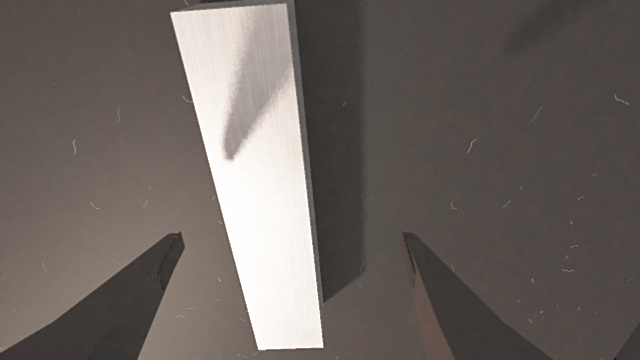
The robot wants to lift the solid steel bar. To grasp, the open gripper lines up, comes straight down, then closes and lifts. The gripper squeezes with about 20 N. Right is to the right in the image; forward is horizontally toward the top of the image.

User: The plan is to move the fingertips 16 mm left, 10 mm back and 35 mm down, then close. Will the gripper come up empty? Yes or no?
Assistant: No

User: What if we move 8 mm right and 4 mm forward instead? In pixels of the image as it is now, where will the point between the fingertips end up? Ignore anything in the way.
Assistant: [313, 231]

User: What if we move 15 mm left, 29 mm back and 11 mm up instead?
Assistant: [253, 319]

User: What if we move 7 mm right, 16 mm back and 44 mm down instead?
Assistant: [314, 205]

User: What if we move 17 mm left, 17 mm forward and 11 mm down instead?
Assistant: [243, 181]

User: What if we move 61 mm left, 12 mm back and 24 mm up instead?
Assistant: [95, 317]

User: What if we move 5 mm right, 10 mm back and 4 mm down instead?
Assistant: [306, 252]

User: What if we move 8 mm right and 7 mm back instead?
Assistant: [315, 253]

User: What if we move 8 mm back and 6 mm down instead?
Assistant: [293, 246]
